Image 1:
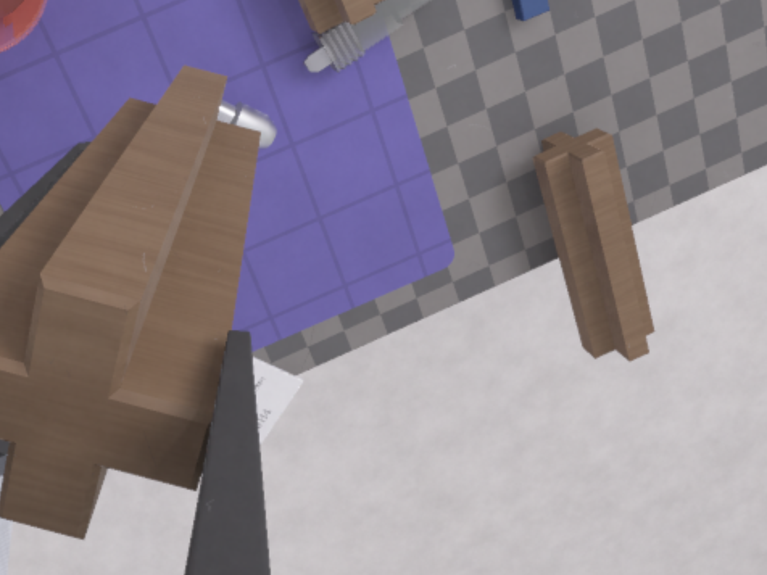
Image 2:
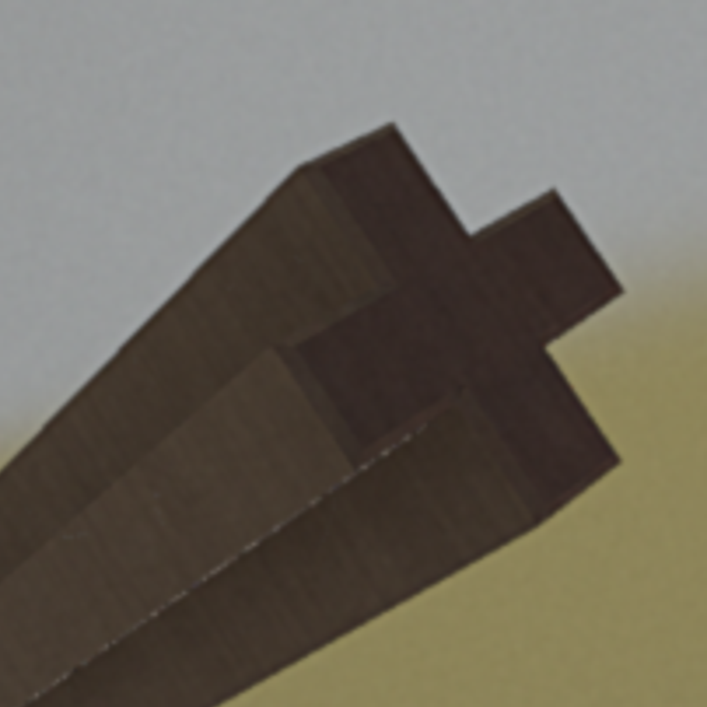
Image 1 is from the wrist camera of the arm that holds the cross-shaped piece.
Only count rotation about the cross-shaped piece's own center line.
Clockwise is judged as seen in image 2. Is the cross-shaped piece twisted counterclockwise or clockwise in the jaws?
Counterclockwise
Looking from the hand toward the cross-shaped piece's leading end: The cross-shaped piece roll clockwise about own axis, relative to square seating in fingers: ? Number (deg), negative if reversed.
12
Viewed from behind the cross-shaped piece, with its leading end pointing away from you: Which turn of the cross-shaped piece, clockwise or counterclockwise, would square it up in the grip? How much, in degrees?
12° counterclockwise
